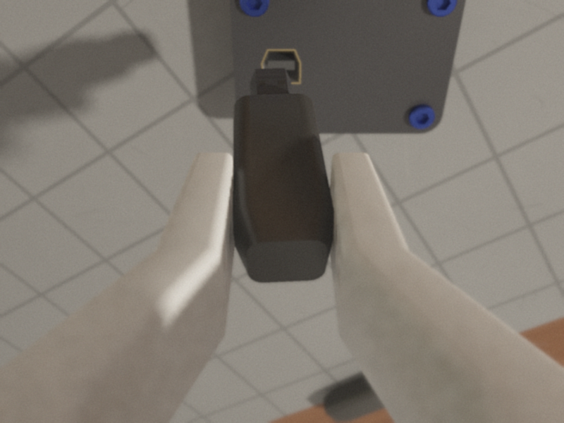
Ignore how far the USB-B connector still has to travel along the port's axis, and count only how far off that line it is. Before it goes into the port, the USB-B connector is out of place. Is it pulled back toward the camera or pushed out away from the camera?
Pulled back

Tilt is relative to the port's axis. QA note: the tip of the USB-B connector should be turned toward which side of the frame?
Right

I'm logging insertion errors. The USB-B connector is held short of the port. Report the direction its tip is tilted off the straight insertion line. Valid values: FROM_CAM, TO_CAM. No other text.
TO_CAM

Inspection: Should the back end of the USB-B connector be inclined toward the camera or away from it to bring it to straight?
The back end should be inclined 3° toward the camera.

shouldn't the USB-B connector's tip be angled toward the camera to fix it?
no

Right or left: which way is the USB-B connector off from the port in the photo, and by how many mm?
Left, 2 mm

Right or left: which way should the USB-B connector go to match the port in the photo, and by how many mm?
Right, 2 mm

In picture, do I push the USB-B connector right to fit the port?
Yes
